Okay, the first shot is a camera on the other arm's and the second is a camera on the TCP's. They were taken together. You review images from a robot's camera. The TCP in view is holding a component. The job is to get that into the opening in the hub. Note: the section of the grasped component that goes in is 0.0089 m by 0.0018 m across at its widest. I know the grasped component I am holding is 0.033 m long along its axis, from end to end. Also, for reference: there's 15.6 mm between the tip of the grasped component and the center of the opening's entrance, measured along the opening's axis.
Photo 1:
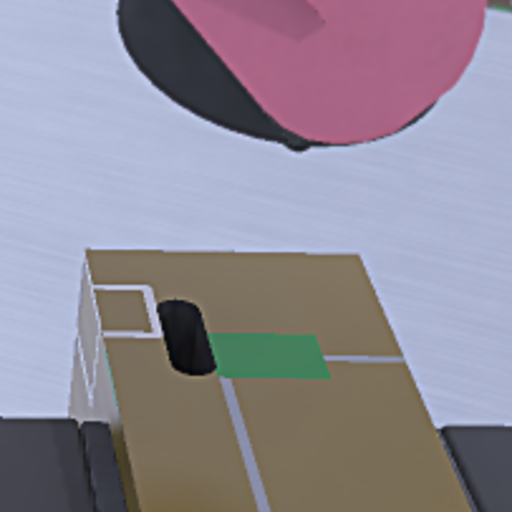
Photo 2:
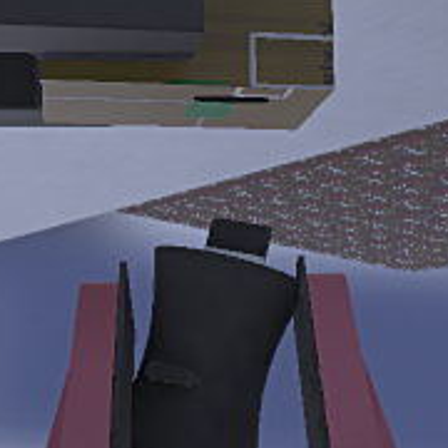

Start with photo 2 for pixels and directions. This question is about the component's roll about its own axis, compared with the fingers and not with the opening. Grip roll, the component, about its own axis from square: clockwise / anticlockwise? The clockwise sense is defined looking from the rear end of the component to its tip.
anticlockwise
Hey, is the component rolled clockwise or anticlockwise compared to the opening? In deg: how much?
anticlockwise, 32 degrees
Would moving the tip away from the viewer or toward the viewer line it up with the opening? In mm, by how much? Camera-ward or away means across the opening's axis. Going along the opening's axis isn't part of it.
toward, 3.8 mm
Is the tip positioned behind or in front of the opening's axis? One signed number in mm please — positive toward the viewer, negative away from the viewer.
-3.8
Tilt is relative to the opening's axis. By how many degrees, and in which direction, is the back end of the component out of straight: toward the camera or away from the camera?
3°, toward the camera
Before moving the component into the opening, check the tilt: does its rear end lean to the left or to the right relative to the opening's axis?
left
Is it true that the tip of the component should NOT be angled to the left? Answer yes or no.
no
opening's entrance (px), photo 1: (185, 336)
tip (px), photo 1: (263, 113)
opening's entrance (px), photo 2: (231, 99)
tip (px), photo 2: (242, 223)
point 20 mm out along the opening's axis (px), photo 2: (234, 252)
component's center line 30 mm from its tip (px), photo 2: (185, 441)
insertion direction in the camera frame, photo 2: [-0.02, -1.00, 0.03]
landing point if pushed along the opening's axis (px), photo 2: (240, 107)
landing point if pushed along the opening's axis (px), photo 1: (233, 323)
